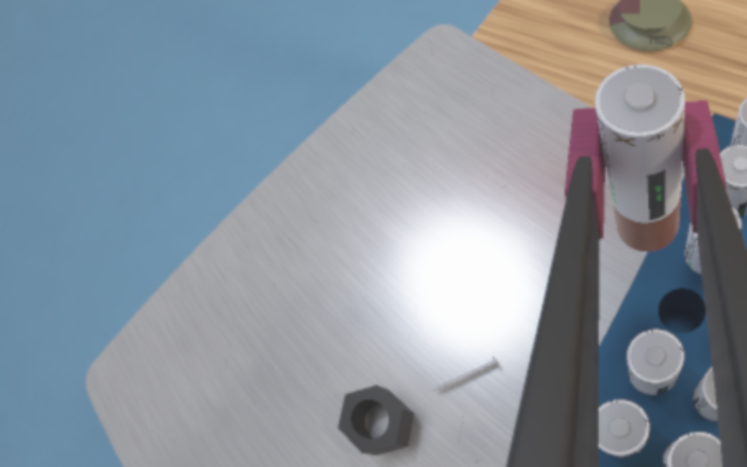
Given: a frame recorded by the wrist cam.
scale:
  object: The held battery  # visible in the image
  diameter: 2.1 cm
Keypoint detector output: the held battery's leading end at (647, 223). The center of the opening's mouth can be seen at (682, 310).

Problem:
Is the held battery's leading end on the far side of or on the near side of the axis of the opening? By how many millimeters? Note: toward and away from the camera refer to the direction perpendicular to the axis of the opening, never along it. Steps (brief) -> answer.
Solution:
Tip at (647, 223), opening at (682, 310)
Gap along the axis ≈ 76.0 mm
Pushed straight in, it lands at (645, 290)
Its miss has a component of 15.5 px to the far side
Scale that way ≈ 2.09 px/mm
Offset = 15.5 / 2.09 = 7.4 mm
Answer: 7.4 mm to the far side
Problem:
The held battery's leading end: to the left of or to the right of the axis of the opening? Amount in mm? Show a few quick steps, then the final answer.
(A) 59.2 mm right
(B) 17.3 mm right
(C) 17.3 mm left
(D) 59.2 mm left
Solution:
Tip at (647, 223), opening at (682, 310)
Gap along the axis ≈ 76.0 mm
Pushed straight in, it lands at (645, 290)
Its miss has a component of 38.6 px left
Scale that way ≈ 2.23 px/mm
Offset = 38.6 / 2.23 = 17.3 mm
Answer: C
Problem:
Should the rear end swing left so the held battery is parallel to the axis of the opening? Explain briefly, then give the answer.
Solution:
Tip at (647, 223)
50 mm back along its center line: (642, 144)
If it were straight, that would be at (649, 145)
The difference has a component of 6.5 px left
At about 3.83 px/mm, that's 6.5 / 3.83 = 1.7 mm
Its rear end leans asin(1.7 / 50) = 2° that way, so its tip points right
Answer: No
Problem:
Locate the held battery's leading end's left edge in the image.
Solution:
(616, 220)
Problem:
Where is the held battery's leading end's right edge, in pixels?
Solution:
(678, 226)
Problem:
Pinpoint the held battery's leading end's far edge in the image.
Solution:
(651, 196)
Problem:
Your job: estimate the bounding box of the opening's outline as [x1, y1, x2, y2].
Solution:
[657, 288, 706, 333]
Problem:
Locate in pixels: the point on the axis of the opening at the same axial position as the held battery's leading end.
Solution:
(696, 249)
